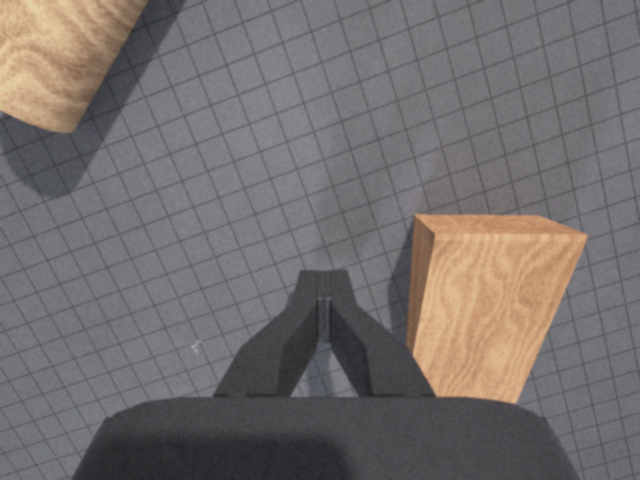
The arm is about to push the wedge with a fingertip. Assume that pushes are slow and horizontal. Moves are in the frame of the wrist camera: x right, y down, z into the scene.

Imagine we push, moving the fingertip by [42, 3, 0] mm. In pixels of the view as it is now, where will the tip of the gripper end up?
[447, 299]

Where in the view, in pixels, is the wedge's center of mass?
[478, 296]

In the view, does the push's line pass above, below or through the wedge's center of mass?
Through it

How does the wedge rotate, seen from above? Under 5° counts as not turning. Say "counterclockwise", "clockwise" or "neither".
neither

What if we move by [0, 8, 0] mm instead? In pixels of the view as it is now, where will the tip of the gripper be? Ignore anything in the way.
[323, 314]
